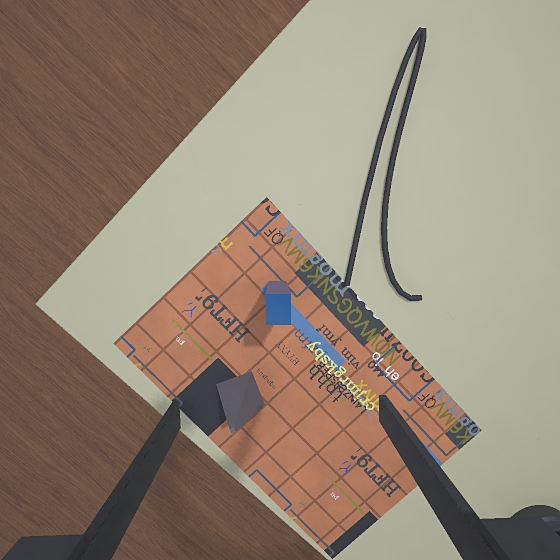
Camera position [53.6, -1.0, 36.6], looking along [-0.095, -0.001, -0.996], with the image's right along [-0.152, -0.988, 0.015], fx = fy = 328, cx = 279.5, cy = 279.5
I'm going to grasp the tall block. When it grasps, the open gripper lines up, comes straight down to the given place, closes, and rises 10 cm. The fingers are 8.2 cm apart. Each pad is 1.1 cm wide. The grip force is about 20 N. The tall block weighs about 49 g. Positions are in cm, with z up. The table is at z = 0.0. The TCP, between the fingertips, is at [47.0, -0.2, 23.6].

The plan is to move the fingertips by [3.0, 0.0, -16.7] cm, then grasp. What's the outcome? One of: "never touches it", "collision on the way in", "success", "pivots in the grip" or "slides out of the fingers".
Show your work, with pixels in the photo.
Open fingertips: [227, 291] and [317, 288]
Their height above the table: 6.9 cm
Way in: clear.
The fingers overlap it by 3.8 cm from their tips.
Width at the pads: 2.1 cm
Once gripped, the pads press on it head-on.
Weight: about 49 g
Center of mass: [277, 299], 1.1 cm horizontally from the middle of where it's gripped
The pads can hold that.
Answer: success

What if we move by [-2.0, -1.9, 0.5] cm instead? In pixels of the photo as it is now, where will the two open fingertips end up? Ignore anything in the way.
[231, 459] and [433, 452]

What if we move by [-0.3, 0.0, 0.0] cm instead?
[181, 420] and [379, 413]
